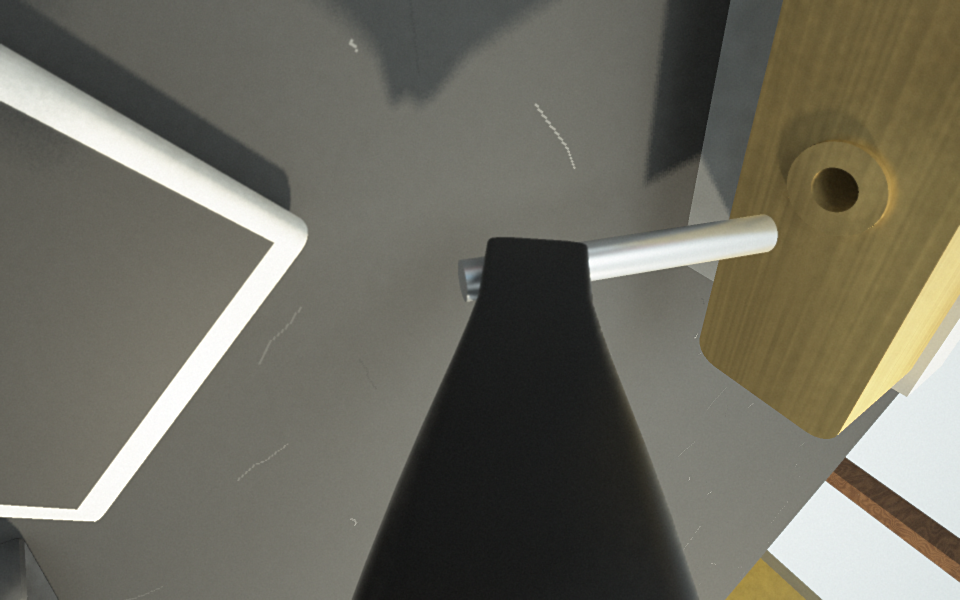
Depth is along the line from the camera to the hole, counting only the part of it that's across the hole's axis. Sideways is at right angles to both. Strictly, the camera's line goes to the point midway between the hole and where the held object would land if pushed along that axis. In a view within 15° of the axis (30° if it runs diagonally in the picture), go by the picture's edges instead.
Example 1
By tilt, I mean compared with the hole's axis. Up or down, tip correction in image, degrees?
Up 19°

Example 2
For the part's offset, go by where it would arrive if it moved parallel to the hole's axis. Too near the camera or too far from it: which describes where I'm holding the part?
Too far from it.

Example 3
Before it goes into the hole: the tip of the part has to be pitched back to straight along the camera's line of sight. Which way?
Away from the lens
